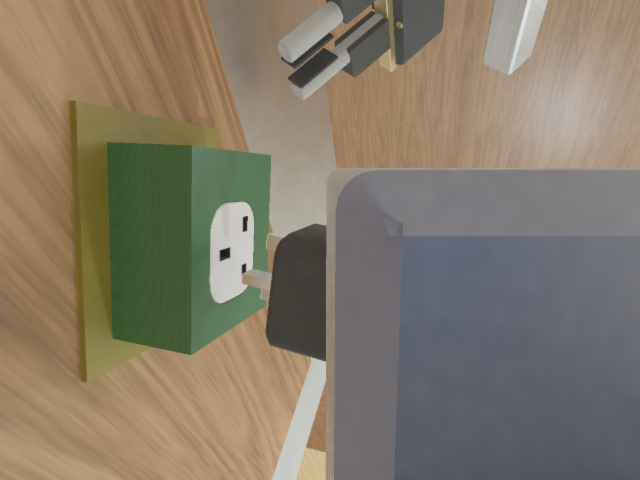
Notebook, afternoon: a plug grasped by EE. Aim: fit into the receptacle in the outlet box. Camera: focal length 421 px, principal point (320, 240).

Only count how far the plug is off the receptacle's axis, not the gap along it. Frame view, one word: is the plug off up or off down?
down
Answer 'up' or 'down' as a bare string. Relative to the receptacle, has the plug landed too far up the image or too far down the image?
down
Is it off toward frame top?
No
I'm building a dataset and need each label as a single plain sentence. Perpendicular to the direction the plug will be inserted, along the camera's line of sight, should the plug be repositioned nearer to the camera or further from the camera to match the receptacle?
It should be repositioned further from the camera.
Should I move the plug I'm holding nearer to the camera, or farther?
I should move it farther.
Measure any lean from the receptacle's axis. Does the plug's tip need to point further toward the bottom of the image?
Yes
